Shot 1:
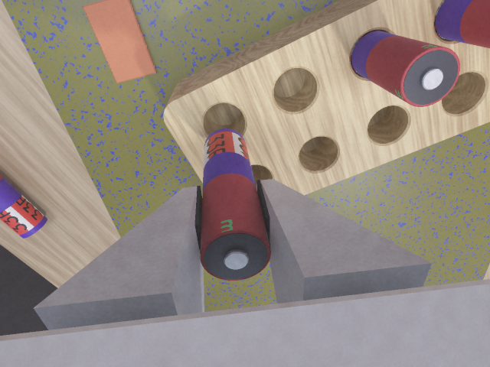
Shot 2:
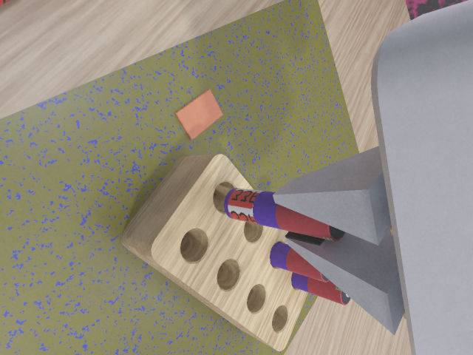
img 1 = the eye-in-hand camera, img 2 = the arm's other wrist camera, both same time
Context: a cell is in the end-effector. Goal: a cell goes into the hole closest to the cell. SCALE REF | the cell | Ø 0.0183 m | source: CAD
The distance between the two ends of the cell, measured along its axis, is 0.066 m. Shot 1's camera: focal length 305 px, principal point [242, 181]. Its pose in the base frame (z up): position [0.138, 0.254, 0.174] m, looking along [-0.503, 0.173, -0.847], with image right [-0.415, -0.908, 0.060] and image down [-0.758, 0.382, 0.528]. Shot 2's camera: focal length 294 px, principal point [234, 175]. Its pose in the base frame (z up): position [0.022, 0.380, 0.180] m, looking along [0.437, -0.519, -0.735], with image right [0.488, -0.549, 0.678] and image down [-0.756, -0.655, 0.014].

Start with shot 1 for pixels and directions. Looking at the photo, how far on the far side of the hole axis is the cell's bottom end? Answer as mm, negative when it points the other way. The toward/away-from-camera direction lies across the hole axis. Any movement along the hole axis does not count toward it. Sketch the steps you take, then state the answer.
Shot 1: tip at [225, 147], hole at [224, 124]
Shot 2: tip at [235, 203], hole at [226, 197]
Let g be the gap along the axis, d the offset away from shot 1's camera, and s the offset to the right in shot 1
s ≈ 0.2 mm
In shot 1 it looks 10.0 mm out along the axis: 0.36 g + 0.93 d = 10.0
In shot 2 it looks 5.6 mm out along the axis: 0.66 g - 0.64 d + 0.39 s = 5.6
Solving: g = 13.7 mm, d = 5.5 mm
Answer: 5.5

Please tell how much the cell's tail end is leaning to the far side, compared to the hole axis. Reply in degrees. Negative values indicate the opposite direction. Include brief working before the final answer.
If it were straight, the cell would be seen about 26° from end-on
It's seen about 26° from end-on
Its tail end leans 26 - 26 = 0°
Answer: 0

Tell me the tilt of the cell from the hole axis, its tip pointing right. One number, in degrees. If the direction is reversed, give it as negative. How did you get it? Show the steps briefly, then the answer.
Tip at [225, 147]
50 mm back along its center line: [232, 220]
If it were straight, that would be at [227, 220]
The difference has a component of 5.0 px right
At about 3.36 px/mm, that's 5.0 / 3.36 = 1.5 mm
Its tail end leans asin(1.5 / 50) = 2° that way, so its tip points left
Answer: -2
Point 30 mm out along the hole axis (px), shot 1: [224, 153]
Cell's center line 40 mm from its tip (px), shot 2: [291, 212]
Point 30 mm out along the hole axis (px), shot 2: [261, 200]
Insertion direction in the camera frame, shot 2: [-0.68, -0.01, 0.73]
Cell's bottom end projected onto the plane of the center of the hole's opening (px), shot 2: [220, 201]
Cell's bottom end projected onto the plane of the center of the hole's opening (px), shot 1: [224, 135]

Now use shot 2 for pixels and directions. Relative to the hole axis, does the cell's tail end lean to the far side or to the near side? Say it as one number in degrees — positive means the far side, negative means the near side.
1

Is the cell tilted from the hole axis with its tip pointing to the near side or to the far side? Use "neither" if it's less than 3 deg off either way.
neither
